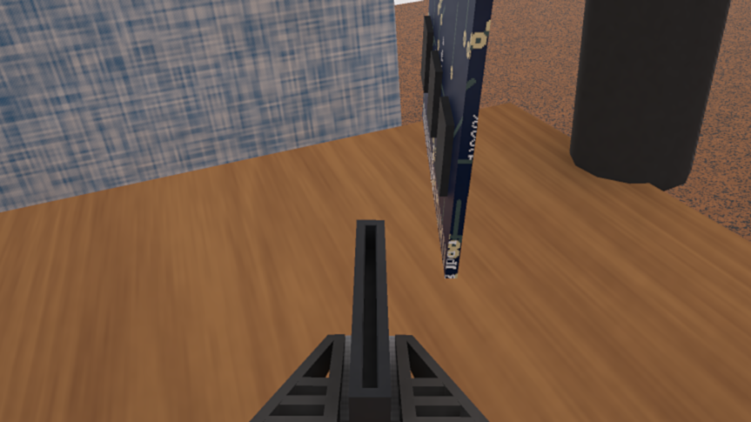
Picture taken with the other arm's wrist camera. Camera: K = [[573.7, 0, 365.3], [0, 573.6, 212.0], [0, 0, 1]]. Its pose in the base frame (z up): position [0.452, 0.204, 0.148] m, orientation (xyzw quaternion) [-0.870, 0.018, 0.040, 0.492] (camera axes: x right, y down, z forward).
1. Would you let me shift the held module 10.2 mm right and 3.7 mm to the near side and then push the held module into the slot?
Not yet. That move goes the wrong way. Tilt the held module's back end 9 deg to the far side, pivoting on its leading end. Move the held module 10.2 mm left and 3.7 mm to the near side. Then slide it straight in.
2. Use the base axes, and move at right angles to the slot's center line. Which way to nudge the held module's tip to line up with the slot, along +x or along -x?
-x
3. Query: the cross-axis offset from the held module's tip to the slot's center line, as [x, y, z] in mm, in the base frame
[-10.4, -3.0, 1.0]
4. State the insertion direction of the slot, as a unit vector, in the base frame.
[-0.09, -0.02, -1.00]
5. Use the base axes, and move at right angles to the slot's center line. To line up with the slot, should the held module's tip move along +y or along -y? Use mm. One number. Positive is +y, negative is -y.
-3.0
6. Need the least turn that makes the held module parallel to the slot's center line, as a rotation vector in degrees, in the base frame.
[-9, 0, 1]
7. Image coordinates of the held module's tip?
(436,182)
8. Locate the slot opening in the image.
(370,290)
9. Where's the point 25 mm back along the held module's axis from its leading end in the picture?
(449,27)
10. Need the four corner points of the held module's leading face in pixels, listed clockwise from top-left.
(422,117), (430,116), (456,278), (444,278)
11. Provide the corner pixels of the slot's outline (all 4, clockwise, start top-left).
(365,224), (375,224), (377,386), (362,386)
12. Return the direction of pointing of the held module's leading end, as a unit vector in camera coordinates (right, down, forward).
[0.01, 0.78, 0.62]
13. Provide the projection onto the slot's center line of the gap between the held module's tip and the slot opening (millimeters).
19.0 mm
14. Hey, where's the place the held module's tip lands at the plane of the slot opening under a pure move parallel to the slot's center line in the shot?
(429,279)
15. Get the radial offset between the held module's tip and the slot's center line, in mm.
10.8 mm
